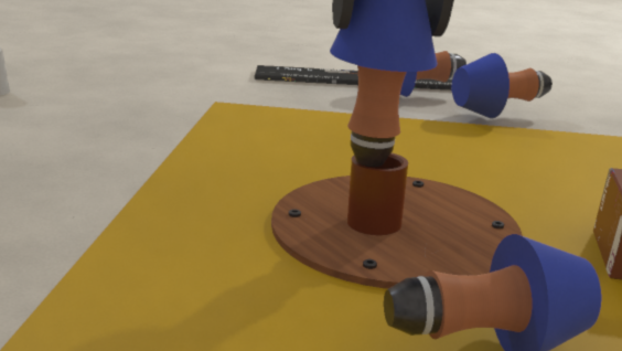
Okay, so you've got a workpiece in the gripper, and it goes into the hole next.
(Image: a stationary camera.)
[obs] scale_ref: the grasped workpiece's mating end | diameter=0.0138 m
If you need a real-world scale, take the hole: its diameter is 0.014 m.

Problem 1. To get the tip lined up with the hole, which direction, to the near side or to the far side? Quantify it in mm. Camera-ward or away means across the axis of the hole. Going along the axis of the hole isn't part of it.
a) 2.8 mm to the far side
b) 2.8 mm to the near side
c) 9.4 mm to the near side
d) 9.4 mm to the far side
a
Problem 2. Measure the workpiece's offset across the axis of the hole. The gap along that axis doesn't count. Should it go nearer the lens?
No
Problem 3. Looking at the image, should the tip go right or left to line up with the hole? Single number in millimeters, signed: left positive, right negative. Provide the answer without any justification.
-3.2
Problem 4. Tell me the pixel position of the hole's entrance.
(379, 160)
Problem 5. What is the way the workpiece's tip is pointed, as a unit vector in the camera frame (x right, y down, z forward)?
[-0.11, 0.86, 0.50]
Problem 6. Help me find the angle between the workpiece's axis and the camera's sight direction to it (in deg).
69
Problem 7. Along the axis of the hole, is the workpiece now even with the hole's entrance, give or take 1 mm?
yes
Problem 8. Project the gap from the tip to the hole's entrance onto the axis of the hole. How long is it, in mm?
0.4 mm
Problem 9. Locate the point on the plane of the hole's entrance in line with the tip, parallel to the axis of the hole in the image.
(369, 162)
